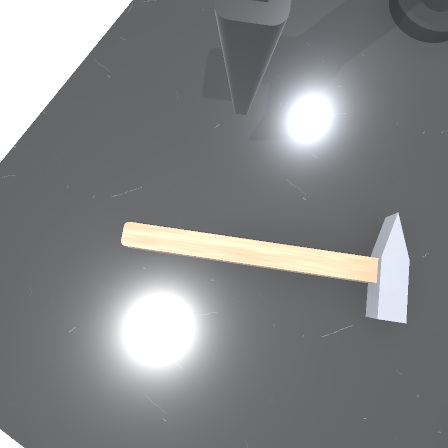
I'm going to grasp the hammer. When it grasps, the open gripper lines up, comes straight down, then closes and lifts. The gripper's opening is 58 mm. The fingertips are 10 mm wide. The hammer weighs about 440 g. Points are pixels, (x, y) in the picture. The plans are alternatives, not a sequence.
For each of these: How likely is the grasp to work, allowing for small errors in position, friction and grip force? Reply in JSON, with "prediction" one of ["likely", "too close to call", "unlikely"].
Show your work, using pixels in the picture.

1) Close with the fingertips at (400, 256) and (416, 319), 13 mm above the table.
Way in: a finger hits the hammer at (402, 255).
Answer: {"prediction": "unlikely"}

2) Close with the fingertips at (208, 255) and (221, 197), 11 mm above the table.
Way in: a finger hits the hammer at (210, 258).
Answer: {"prediction": "unlikely"}
